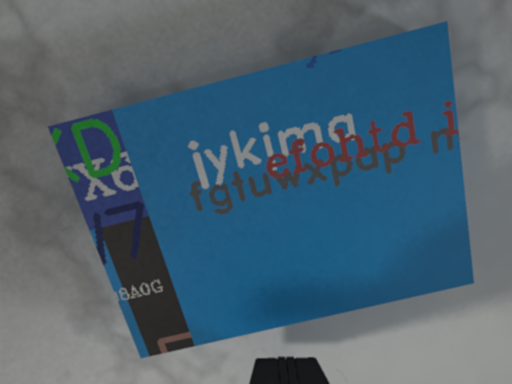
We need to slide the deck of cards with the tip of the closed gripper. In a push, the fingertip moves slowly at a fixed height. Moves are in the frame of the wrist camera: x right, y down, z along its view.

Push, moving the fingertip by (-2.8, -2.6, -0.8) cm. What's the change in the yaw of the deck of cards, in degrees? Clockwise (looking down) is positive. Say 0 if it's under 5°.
21
